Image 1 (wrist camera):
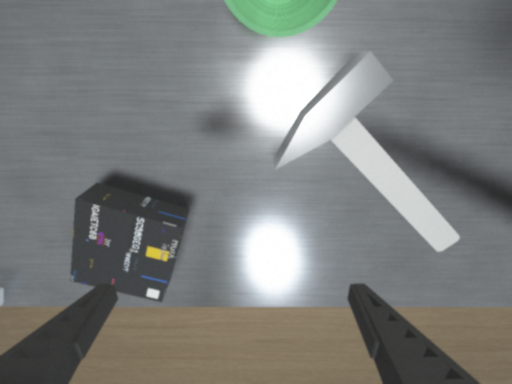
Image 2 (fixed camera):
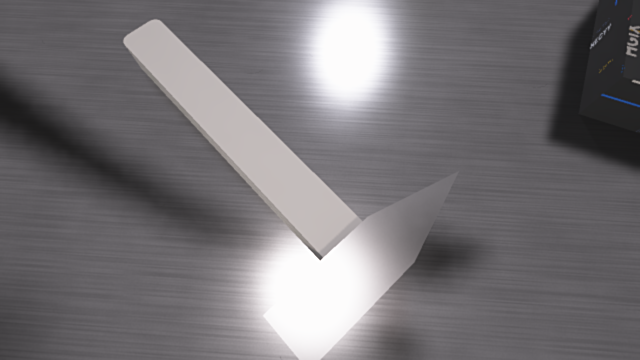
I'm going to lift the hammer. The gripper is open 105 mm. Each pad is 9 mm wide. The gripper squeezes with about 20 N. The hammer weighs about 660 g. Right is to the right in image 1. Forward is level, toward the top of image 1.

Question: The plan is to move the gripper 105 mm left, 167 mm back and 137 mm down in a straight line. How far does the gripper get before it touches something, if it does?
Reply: All the way
